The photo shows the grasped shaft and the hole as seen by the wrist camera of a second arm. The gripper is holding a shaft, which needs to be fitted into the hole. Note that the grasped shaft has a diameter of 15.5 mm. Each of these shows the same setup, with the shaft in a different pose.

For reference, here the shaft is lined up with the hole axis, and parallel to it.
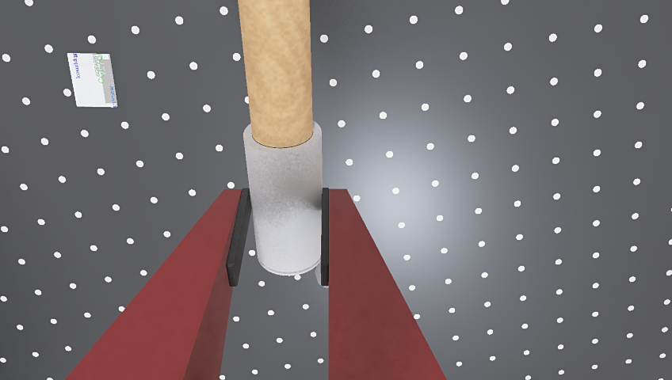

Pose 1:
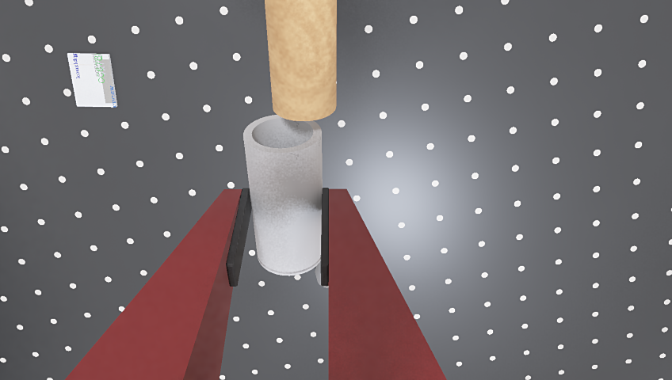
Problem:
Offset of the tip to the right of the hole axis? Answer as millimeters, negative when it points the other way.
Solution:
5.8
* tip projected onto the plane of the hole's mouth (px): (305, 135)
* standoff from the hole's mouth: 8.3 mm

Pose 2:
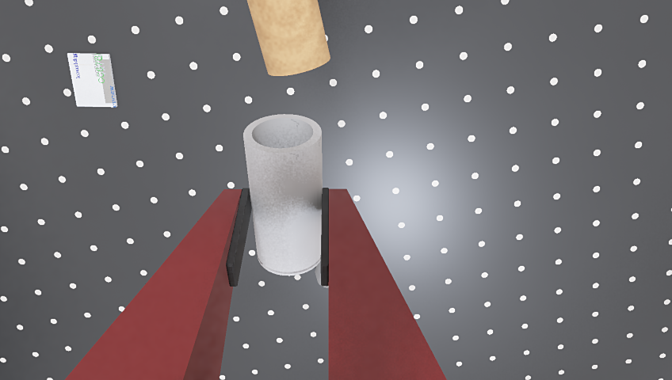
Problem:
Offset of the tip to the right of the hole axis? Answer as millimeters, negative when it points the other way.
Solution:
4.9
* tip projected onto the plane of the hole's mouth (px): (301, 127)
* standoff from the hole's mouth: 17.1 mm

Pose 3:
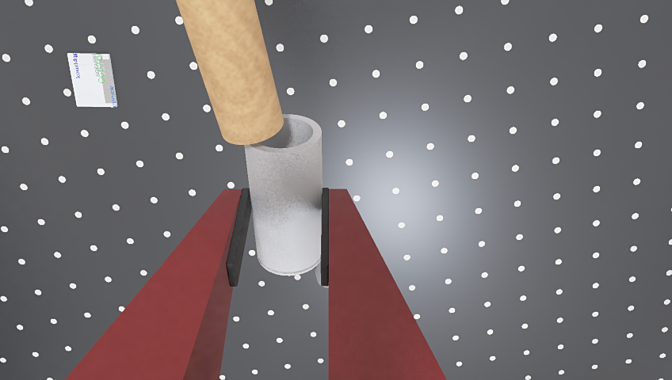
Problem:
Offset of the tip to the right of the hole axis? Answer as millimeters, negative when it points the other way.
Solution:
-7.3
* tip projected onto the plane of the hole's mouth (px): (254, 139)
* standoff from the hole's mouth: 3.6 mm
